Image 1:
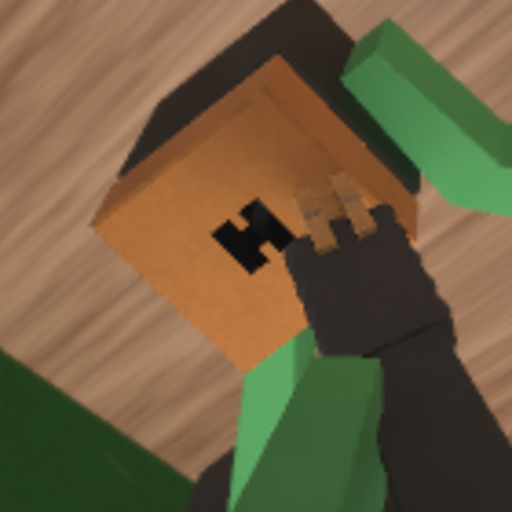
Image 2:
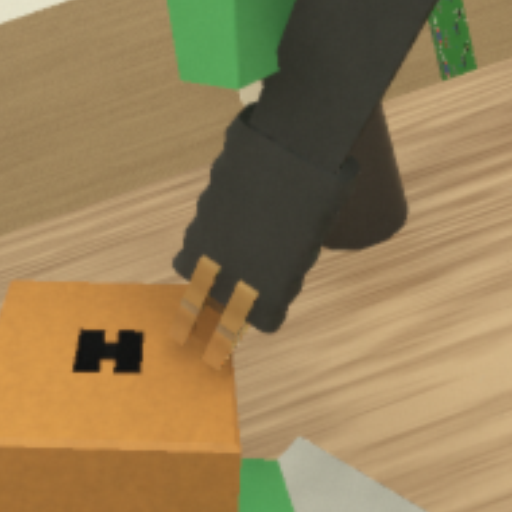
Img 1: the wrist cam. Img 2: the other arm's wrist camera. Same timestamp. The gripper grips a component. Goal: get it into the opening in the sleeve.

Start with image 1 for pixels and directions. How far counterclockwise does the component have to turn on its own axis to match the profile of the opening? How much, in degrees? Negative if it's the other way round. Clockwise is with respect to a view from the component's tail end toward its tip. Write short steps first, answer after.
Across its tip, its midline runs from [297, 214] to [351, 192]
Matched to the opening, that would run from [303, 224] to [345, 182]
So it's rolled about 29° clockwise
So: 29

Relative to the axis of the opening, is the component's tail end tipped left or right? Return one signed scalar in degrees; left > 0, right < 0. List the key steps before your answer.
Tip at [324, 203]
30 mm back along its center line: [451, 470]
If it were straight, that would be at [259, 497]
The difference has a component of 182.0 px right
At about 17.15 px/mm, that's 182.0 / 17.15 = 10.6 mm
Its tail end leans asin(10.6 / 30) = 21° that way, so its tip points left
So: -21

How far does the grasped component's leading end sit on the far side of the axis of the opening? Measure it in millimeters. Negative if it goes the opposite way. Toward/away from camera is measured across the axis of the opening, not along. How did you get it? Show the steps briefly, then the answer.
Image 1: tip at [324, 203], opening at [254, 236]
Image 2: tip at [206, 334], opening at [109, 350]
Let g be the gap along the axis, d the offset away from image 1's camera, and s the offset to the right in image 1
s ≈ 4.9 mm
In image 1 it looks -3.6 mm out along the axis: 0.56 g + 0.83 d - 0.03 s = -3.6
In image 2 it looks 0.9 mm out along the axis: 0.79 g - 0.31 d - 0.53 s = 0.9
Solving: g = 2.2 mm, d = -5.7 mm
So: -5.7

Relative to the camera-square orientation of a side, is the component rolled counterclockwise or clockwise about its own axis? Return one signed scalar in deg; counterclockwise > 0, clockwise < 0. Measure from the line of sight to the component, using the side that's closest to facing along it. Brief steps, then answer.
Across its tip, its midline runs from [297, 214] to [351, 192]
Square to the camera, that would run from [298, 218] to [349, 188]
So it's rolled about 10° clockwise
So: -10
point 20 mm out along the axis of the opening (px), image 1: [199, 410]
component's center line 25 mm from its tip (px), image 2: [328, 76]
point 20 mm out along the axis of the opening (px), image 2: [107, 112]
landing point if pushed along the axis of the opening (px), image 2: [205, 359]
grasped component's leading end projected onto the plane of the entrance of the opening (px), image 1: [327, 188]
